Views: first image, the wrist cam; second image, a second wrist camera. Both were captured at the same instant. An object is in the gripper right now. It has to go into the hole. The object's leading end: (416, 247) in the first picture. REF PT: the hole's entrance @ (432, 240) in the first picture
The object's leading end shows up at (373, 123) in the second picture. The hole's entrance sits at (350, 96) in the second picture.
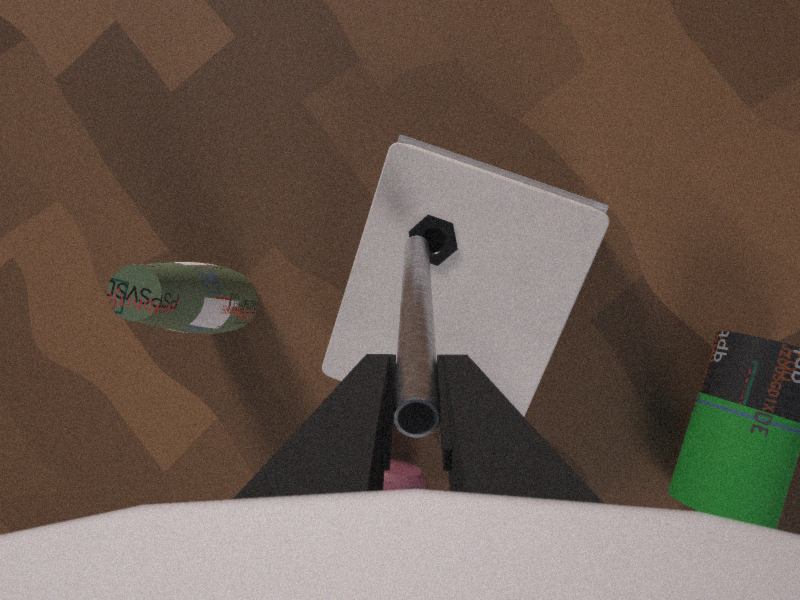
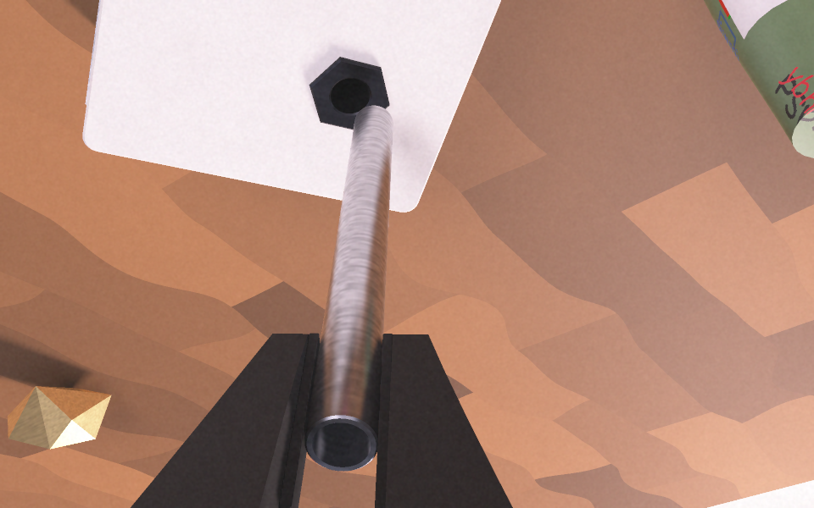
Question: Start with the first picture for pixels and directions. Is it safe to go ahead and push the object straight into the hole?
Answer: No. Tilt the object's back end 8 degrees left and 8 degrees up in the image, pivoting on its tip. Shift the object 3.4 mm right. Then slide it straight in.
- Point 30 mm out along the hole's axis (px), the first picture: (419, 256)
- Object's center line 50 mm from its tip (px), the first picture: (416, 314)
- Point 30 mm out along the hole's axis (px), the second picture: (365, 176)
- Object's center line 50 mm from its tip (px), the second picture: (360, 252)
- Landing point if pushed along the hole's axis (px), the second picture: (367, 94)
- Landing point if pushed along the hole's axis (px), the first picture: (422, 241)
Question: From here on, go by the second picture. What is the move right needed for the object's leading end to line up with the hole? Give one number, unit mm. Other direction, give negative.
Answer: -3.4
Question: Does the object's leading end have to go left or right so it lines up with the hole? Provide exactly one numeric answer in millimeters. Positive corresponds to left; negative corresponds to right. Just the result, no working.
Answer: 3.4
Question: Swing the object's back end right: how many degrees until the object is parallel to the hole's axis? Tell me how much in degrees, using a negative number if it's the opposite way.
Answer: 7
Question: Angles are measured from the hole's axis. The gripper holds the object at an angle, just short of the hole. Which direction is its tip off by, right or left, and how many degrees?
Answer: Right, 7 degrees
